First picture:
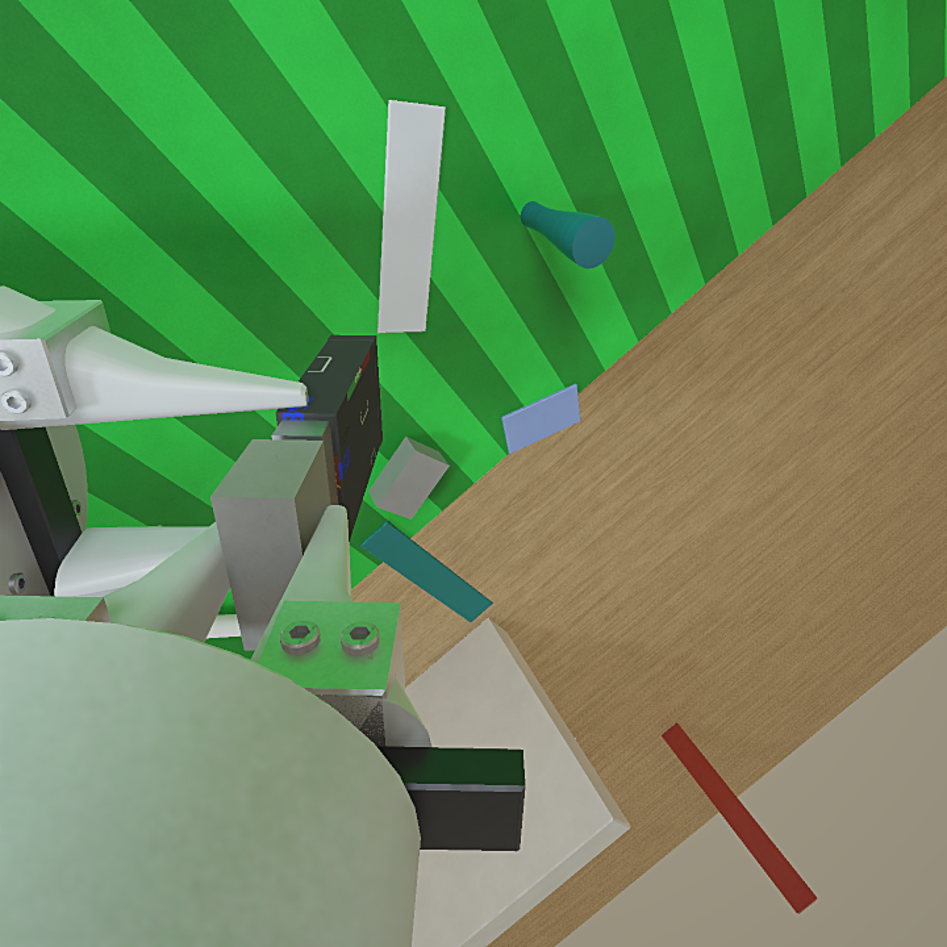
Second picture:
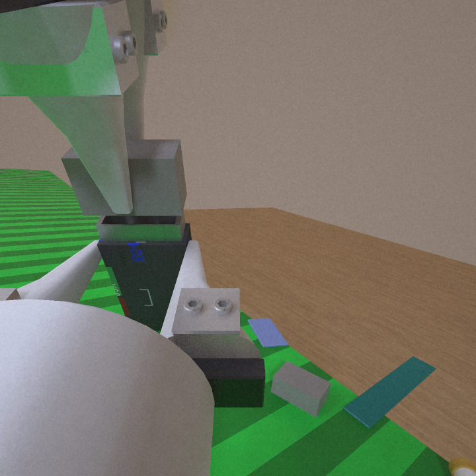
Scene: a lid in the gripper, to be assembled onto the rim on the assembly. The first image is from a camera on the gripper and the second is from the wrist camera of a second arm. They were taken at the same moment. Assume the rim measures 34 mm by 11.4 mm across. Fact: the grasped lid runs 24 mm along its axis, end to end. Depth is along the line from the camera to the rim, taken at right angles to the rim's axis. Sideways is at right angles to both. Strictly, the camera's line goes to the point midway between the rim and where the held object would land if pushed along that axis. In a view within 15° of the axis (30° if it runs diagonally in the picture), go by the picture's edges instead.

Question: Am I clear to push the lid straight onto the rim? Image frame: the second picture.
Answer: Yes. It's lined up and straight, so push it straight on.
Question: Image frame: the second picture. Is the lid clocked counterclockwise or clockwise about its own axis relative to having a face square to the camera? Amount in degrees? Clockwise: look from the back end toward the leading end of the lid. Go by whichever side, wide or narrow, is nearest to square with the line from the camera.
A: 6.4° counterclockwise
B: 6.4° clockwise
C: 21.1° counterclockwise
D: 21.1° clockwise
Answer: D
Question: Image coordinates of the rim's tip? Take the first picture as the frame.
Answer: [305, 500]
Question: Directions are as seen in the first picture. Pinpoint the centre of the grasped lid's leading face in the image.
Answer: [298, 513]
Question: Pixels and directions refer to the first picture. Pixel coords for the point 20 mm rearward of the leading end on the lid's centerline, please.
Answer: [273, 566]
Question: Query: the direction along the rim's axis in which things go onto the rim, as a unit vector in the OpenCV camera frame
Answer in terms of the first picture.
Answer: [0.01, -0.48, 0.88]
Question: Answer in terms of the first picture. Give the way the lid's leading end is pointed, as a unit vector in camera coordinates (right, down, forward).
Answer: [0.01, -0.49, 0.87]
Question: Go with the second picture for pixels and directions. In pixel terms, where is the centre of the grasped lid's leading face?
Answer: [137, 204]
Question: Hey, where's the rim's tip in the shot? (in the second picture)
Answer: [140, 216]
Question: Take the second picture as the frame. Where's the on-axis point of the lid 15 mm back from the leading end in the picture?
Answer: [129, 171]
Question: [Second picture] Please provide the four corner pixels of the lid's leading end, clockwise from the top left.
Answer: [97, 194], [186, 194], [182, 216], [83, 216]
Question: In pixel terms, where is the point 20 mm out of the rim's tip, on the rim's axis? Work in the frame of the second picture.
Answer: [130, 174]
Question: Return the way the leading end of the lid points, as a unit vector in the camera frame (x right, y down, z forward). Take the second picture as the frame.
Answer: [0.00, 0.76, 0.66]
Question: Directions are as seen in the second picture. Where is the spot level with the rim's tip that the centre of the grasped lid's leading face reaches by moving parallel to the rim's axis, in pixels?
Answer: [140, 216]
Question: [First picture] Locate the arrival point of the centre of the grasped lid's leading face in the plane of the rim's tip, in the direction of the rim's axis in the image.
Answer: [305, 499]
